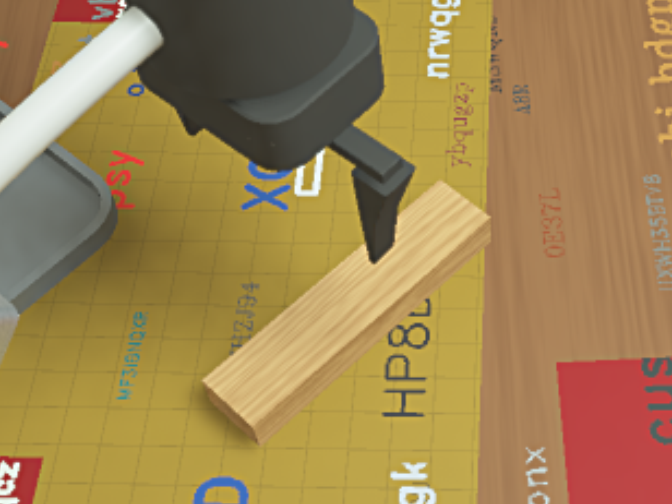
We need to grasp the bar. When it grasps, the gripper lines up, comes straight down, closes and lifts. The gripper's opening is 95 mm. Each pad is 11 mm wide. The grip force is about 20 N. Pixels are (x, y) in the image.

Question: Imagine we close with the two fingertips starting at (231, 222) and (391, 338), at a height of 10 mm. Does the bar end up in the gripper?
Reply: Yes
